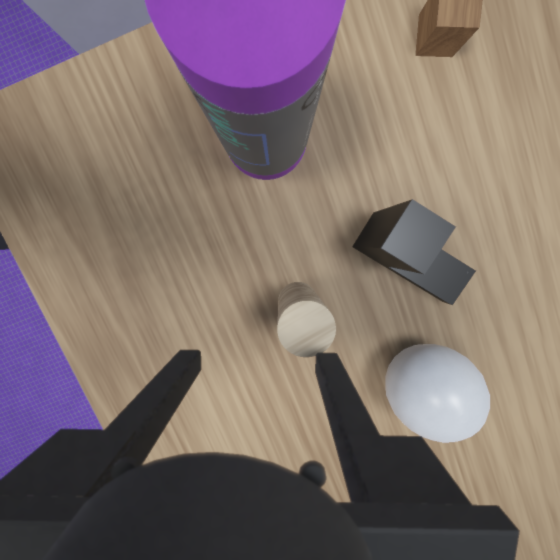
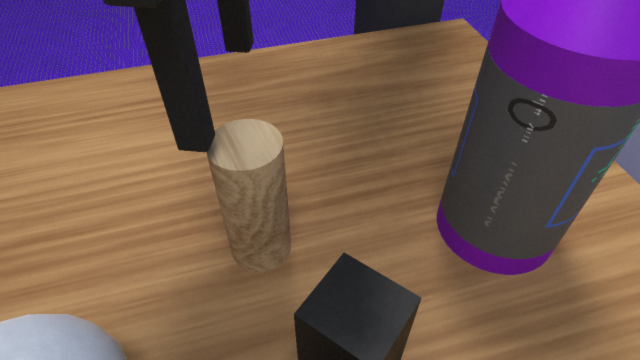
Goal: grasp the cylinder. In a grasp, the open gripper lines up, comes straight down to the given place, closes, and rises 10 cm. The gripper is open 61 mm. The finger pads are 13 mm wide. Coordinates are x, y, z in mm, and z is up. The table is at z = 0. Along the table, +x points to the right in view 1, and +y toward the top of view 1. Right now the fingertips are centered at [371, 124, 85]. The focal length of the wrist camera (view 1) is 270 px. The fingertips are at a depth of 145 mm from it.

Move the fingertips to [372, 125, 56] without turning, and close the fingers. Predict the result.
A finger hits the cylinder on the way in.

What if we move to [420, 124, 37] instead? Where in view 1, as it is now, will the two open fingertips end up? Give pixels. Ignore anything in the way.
[289, 332] and [374, 334]

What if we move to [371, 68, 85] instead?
[205, 455] and [313, 458]
